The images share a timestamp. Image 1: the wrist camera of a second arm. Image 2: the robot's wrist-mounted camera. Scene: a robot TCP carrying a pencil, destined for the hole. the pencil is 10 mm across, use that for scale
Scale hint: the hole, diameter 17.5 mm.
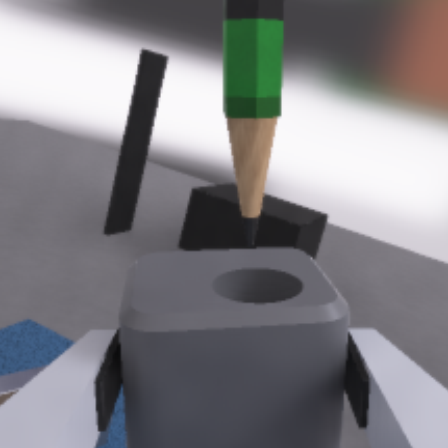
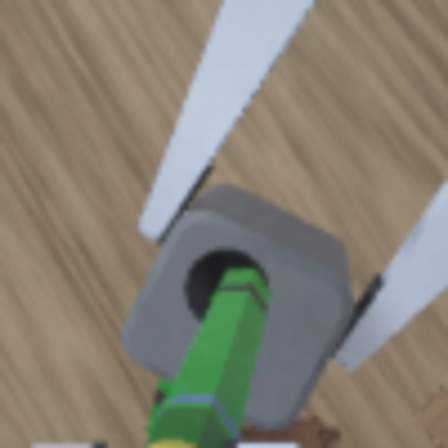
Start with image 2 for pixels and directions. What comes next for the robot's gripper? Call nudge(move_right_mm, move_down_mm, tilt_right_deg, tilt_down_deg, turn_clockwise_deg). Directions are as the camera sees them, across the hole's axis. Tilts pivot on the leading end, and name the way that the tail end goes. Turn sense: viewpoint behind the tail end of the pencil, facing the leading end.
nudge(-5.7, 5.7, 0, 0, 0)
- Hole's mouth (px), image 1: (257, 284)
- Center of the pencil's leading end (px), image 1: (250, 246)
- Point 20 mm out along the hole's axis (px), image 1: (258, 182)
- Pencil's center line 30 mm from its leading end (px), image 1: (252, 66)
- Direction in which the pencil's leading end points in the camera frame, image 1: [0.00, 0.96, 0.26]
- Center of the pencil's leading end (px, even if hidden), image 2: (251, 271)
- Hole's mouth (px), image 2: (226, 289)
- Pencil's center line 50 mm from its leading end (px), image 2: (231, 326)
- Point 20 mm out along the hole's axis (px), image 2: (217, 309)
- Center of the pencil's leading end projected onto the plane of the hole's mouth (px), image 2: (254, 263)
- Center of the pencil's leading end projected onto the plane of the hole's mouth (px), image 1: (249, 301)
